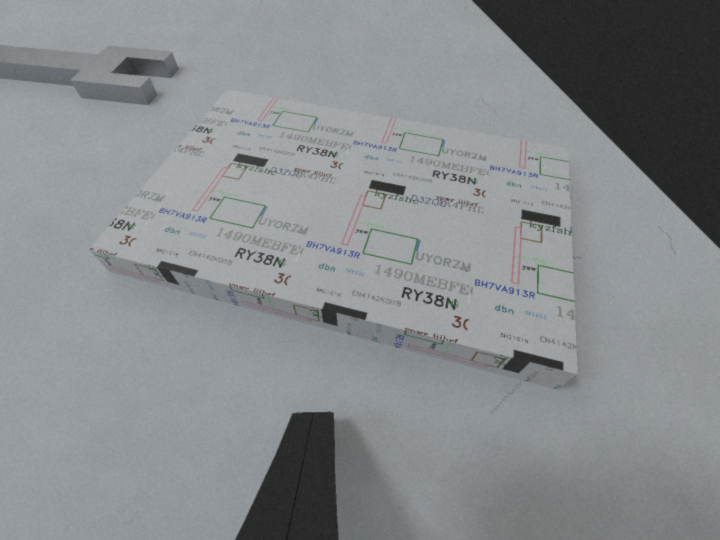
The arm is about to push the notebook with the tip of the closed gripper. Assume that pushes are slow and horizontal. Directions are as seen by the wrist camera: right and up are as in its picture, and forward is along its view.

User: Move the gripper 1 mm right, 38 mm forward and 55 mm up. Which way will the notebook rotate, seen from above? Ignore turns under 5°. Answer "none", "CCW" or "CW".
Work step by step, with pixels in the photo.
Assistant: The push goes from (314, 423) to (329, 218).
In the photo, it goes mostly up.
The center of mass is at (354, 205).
The push's line passes left of the center of mass.
Pushing up, left of the center of mass, turns it clockwise.
Answer: CW
